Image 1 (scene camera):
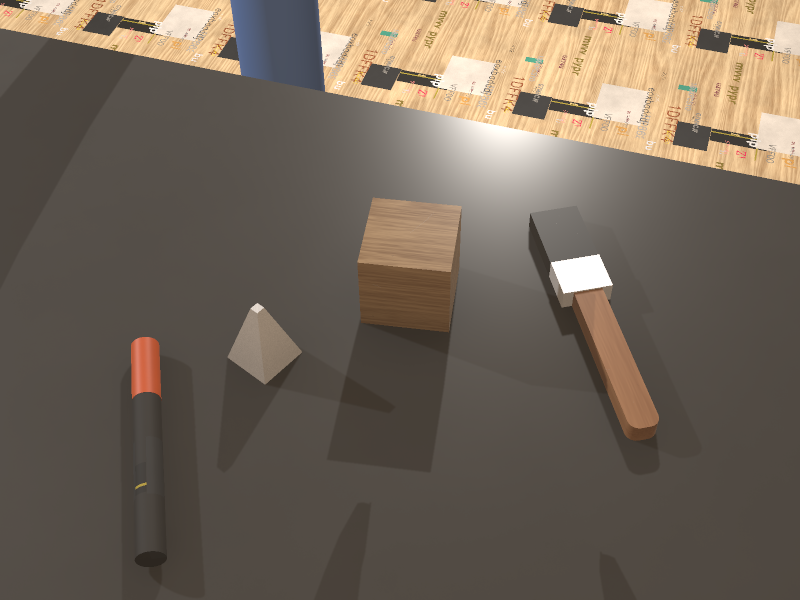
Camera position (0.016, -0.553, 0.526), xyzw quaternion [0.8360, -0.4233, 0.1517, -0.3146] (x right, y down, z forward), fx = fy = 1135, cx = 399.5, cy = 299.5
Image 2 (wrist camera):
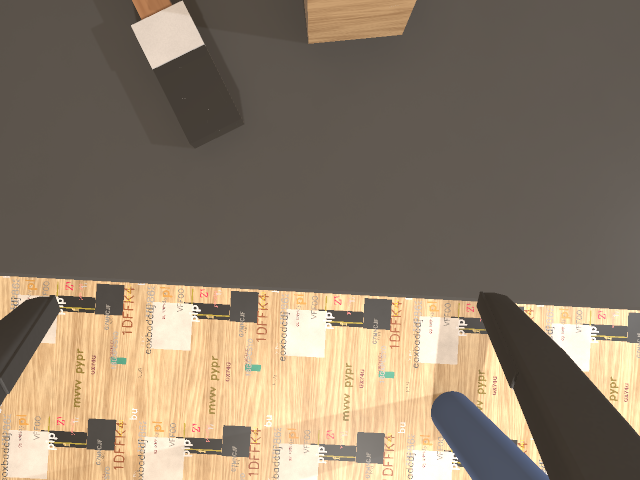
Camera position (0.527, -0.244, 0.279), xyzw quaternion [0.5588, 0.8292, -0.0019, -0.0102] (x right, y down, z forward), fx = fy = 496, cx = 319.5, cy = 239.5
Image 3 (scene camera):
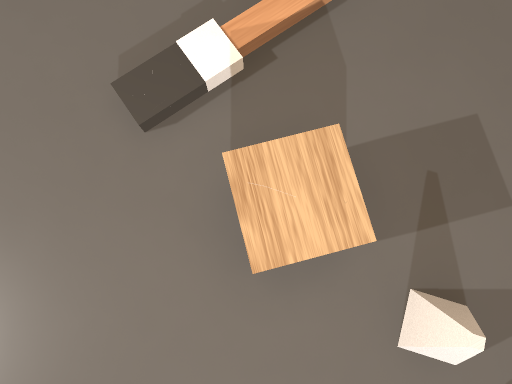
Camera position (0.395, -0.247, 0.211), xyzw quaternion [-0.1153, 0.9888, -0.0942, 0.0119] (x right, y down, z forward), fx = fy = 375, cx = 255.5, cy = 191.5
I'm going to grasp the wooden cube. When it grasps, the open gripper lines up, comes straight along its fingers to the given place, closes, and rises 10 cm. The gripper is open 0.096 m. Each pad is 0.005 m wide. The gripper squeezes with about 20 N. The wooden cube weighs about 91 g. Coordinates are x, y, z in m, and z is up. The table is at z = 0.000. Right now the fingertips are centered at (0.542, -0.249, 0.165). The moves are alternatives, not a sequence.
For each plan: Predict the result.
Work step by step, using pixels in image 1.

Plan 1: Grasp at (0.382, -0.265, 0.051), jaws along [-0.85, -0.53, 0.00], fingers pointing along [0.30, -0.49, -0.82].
Open fingertips: (380, 292) and (395, 174)
Their height above the table: 0.051 m
Way in: clear.
The fingers overlap it by 0.005 m from their tips.
Width at the pads: 0.053 m
Once gripped, the pads press on it about 5° from head-on.
Weight: about 91 g
Center of mass: (410, 264)
The pads can hold that.
Answer: It's held firmly, and lifts cleanly.

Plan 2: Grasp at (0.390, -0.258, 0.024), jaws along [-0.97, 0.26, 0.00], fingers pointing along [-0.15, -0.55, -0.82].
Open fingertips: (324, 286) and (449, 214)
Their height above the table: 0.024 m
Way in: clear.
The fingers overlap it by 0.032 m from their tips.
They meet a corner or a slope.
That's too steep for friction to hold.
Answer: It slips out as the fingers close.
